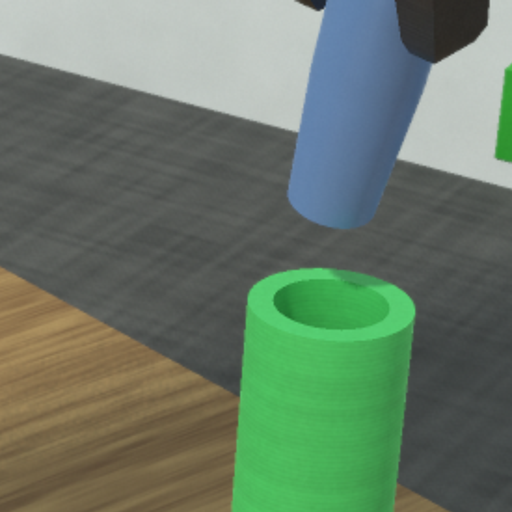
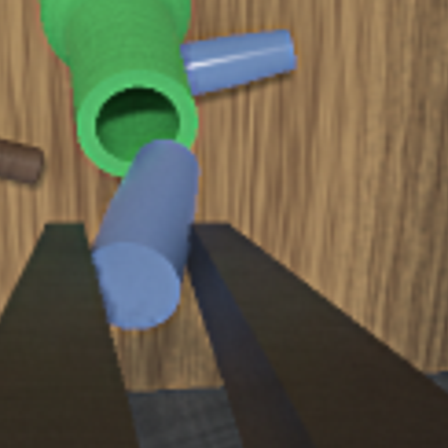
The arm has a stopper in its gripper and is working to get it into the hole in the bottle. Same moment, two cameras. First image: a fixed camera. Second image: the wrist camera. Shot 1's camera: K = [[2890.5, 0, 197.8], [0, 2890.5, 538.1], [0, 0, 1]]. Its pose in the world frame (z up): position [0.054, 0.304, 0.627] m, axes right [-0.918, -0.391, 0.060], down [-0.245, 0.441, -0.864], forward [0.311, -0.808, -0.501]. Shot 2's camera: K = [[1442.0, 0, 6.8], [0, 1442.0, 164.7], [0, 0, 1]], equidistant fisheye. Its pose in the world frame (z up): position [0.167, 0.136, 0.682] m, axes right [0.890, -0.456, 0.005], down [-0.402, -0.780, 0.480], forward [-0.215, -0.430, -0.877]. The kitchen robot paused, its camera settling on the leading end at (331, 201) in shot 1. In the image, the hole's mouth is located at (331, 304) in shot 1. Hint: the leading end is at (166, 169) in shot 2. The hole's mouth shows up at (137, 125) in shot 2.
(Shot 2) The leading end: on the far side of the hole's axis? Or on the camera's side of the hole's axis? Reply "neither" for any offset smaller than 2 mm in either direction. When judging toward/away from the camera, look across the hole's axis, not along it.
Far side
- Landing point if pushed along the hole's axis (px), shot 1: (323, 288)
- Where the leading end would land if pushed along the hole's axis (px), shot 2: (159, 135)
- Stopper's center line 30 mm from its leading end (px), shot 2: (131, 282)

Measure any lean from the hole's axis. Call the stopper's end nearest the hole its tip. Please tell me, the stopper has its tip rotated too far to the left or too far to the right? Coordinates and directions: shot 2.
Too far to the right.

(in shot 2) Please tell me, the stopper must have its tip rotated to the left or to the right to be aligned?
To the left.
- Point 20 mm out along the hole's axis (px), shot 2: (150, 193)

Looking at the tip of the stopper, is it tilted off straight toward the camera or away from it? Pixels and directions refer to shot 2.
Away

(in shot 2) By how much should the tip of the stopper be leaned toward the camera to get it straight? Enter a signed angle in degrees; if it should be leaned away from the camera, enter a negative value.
3.9°

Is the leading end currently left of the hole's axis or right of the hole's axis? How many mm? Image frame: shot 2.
Right, 3 mm

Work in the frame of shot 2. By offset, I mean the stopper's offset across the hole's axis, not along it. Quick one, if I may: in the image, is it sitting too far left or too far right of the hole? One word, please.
right
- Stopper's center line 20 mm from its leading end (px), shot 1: (377, 39)

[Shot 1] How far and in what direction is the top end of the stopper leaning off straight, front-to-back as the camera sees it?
10.6° toward the camera

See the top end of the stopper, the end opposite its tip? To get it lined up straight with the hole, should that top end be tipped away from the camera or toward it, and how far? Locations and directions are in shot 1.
Away from the camera, 10.6 degrees.
